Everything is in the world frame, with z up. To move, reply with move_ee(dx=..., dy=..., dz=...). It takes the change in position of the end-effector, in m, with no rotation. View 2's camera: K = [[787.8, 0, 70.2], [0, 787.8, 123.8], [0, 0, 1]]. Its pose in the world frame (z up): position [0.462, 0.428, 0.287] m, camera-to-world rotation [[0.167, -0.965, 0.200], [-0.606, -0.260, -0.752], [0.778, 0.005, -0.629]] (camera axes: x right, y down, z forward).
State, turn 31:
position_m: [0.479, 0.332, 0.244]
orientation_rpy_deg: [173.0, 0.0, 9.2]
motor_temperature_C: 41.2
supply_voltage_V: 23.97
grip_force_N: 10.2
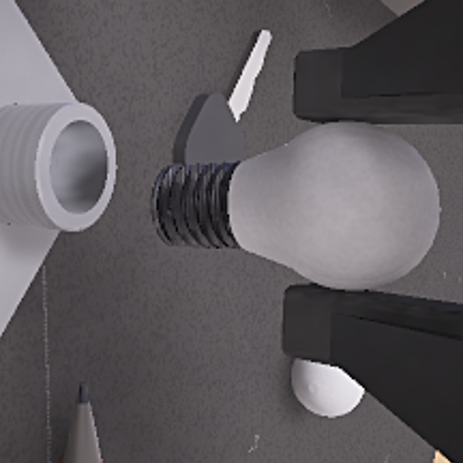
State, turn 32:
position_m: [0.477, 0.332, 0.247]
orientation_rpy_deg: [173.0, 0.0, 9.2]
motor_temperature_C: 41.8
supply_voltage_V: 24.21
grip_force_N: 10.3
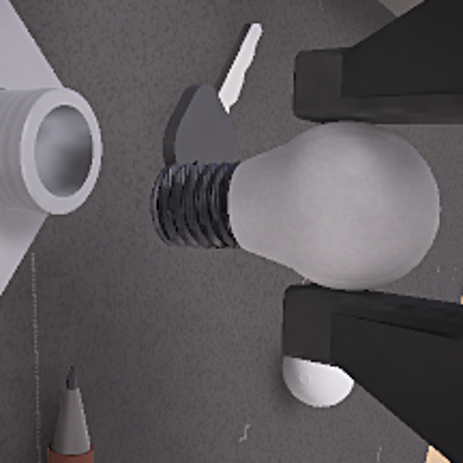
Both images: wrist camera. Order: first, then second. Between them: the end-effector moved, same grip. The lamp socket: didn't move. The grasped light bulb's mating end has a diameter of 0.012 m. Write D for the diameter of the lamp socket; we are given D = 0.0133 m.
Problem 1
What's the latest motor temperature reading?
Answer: 41.8 C

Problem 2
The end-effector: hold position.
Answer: move_ee(dx=0.000, dy=0.000, dz=0.000)
